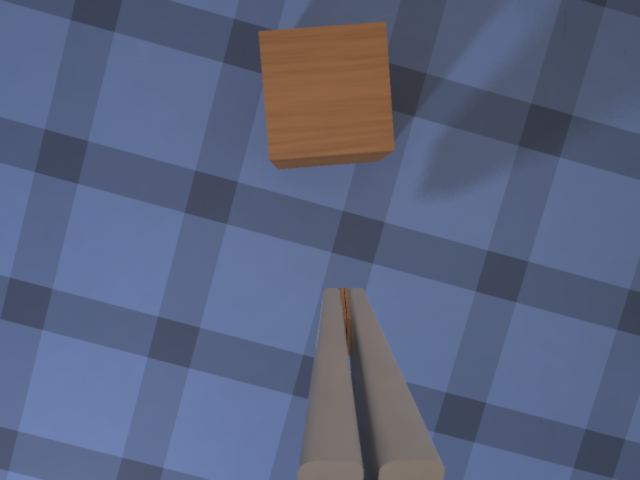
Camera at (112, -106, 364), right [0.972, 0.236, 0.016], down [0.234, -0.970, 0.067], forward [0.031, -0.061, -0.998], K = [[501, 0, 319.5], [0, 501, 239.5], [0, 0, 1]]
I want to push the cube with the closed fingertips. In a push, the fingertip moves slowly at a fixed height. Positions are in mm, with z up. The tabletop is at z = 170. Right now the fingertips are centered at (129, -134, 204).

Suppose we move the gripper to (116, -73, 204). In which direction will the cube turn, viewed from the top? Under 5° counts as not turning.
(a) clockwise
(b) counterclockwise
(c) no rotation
b
